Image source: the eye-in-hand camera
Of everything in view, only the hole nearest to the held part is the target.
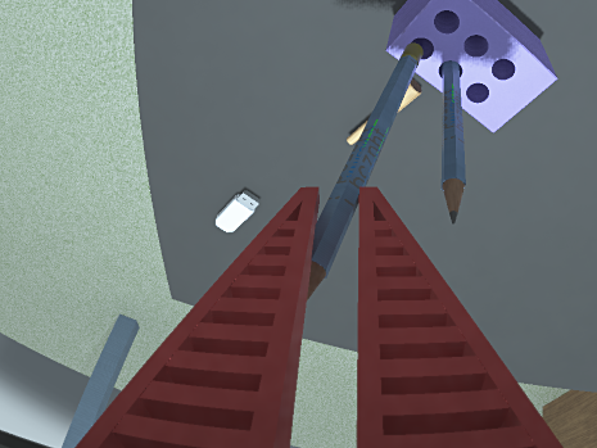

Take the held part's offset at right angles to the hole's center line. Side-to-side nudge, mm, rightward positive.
2.8 mm

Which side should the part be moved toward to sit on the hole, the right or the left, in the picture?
right

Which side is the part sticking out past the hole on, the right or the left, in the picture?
left

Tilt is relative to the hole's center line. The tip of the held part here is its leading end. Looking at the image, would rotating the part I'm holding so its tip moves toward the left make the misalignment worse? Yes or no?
No
